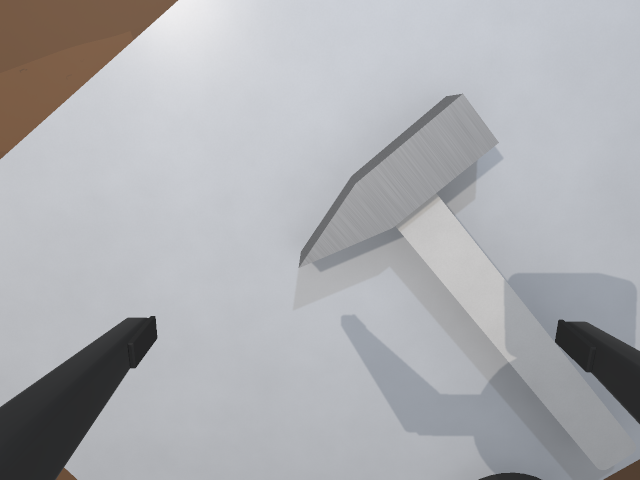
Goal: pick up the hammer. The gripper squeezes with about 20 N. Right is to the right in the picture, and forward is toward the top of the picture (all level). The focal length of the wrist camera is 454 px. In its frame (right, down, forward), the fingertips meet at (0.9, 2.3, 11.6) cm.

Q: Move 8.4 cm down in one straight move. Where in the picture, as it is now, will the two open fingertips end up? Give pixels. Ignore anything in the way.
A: (224, 240) and (458, 242)

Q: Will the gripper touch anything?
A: No
